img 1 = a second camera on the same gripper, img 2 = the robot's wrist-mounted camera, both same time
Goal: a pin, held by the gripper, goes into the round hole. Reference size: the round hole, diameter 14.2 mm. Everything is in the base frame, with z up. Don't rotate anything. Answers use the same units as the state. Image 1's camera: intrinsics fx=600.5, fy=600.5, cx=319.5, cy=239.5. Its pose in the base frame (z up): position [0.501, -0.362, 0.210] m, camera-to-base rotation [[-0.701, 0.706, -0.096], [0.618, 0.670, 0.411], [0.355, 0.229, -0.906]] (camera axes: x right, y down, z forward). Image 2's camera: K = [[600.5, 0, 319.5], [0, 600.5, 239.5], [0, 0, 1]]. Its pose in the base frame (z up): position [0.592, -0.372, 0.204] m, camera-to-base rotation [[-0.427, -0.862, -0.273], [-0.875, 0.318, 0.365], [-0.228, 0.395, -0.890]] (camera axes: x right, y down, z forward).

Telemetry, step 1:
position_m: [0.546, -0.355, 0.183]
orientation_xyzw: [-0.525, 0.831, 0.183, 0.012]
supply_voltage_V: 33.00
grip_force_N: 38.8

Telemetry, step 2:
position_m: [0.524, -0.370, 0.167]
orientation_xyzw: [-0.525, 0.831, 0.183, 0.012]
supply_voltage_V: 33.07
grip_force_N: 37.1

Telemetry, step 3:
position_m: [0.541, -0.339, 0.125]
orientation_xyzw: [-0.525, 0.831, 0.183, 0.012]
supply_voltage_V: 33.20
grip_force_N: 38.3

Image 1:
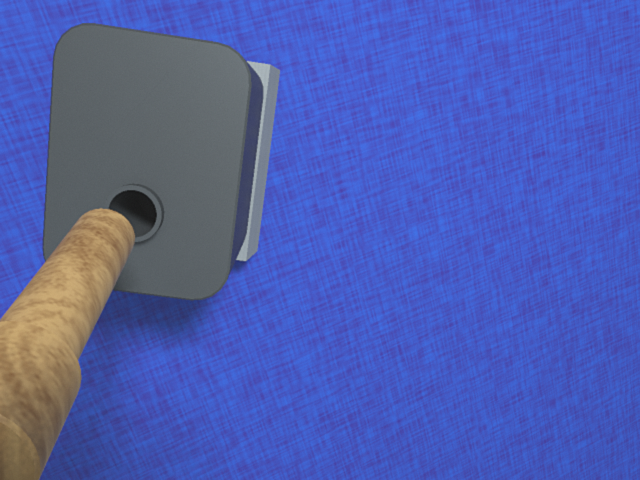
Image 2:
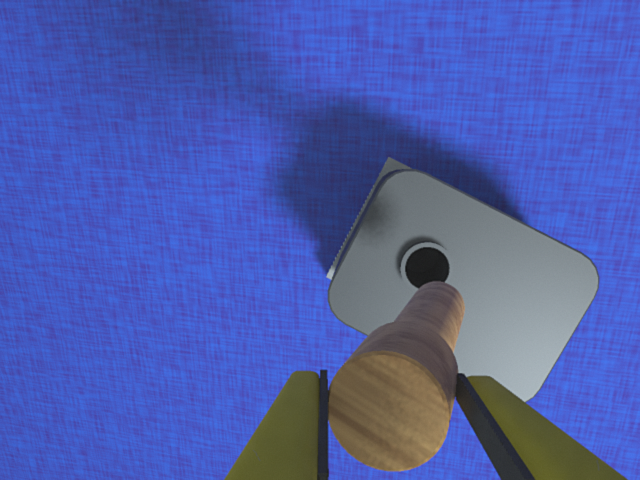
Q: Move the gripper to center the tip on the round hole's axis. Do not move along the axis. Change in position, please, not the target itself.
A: [0.003, -0.002, -0.001]

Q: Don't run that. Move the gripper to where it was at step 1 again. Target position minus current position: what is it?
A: [0.005, -0.016, 0.058]

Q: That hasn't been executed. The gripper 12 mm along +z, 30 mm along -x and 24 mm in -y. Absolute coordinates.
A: [0.511, -0.363, 0.137]
